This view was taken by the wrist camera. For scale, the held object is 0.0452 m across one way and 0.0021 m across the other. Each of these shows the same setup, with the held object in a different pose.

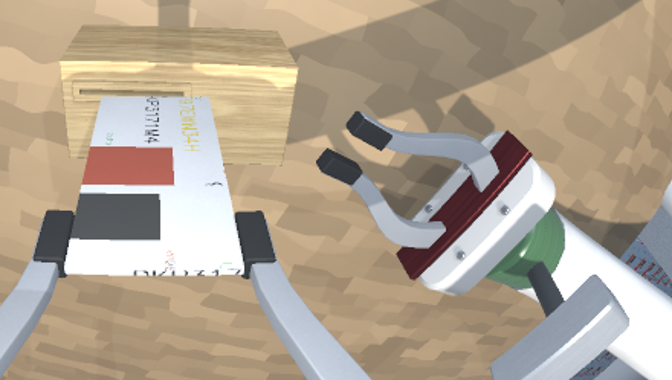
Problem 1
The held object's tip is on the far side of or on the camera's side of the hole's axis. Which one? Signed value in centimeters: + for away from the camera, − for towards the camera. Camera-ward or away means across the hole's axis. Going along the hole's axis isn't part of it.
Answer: -0.26
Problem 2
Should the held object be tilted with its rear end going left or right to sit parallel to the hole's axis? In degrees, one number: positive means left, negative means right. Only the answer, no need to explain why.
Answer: +3
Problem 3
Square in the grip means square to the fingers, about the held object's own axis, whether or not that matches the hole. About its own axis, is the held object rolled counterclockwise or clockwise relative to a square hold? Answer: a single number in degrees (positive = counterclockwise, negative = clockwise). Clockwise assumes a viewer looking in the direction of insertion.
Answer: 0
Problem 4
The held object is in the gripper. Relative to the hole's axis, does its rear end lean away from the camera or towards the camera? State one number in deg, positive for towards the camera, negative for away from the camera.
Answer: +1
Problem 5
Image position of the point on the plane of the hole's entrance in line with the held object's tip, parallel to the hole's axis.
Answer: (155, 92)

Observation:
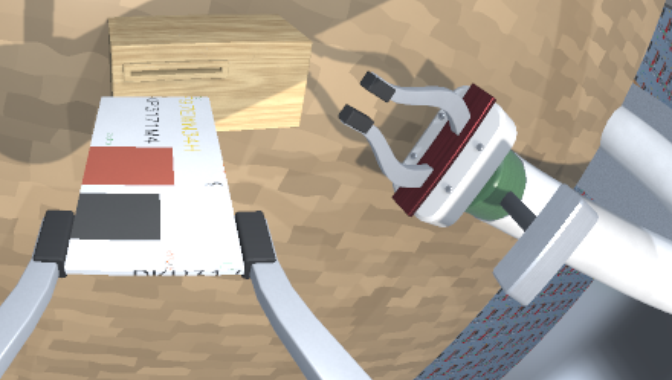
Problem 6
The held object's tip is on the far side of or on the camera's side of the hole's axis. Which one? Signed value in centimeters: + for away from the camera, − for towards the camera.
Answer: -0.68
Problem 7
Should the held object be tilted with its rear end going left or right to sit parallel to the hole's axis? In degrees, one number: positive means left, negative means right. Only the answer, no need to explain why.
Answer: -7
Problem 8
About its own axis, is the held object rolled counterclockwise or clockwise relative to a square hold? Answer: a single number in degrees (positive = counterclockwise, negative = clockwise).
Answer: 0
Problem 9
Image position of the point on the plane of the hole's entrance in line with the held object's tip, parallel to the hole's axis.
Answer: (146, 69)
